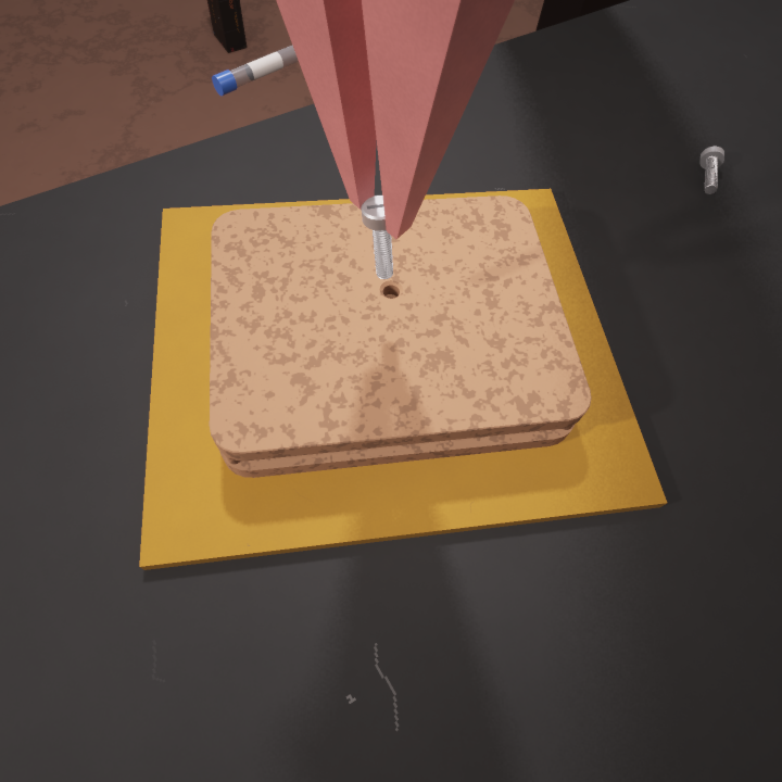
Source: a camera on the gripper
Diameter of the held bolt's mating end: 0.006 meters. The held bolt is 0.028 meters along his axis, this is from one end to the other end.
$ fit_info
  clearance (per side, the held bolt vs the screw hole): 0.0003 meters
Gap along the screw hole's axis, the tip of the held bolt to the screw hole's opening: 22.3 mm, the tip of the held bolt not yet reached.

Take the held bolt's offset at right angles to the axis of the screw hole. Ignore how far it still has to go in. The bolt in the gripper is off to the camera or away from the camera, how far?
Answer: To the camera, 11.3 mm.
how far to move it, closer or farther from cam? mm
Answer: farther, 11.3 mm
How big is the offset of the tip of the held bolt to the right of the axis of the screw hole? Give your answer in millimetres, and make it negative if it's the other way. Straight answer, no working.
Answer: -2.9
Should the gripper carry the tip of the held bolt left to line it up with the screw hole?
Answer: no
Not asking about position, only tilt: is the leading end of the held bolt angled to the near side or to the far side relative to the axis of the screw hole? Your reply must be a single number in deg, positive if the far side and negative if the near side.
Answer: -6
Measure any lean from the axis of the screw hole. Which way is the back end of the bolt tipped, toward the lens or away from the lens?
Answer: Away from the lens
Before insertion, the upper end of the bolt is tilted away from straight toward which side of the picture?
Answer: Left
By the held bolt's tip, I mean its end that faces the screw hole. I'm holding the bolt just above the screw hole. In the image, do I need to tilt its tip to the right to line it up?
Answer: No
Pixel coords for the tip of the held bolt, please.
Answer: (384, 273)
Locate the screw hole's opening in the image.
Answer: (391, 289)
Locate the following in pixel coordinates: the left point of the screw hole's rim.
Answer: (383, 288)
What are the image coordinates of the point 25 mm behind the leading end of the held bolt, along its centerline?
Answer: (380, 213)
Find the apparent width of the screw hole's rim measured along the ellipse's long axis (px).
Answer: 17 px
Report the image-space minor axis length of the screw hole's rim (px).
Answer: 13 px
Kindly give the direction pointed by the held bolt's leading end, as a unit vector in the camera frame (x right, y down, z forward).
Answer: [0.05, 0.57, 0.82]
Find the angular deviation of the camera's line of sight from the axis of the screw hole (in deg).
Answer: 39 degrees
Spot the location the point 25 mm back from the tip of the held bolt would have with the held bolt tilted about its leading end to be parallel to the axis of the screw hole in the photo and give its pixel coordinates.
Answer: (389, 219)
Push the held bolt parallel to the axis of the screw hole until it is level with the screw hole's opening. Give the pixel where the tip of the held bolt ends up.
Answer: (381, 312)
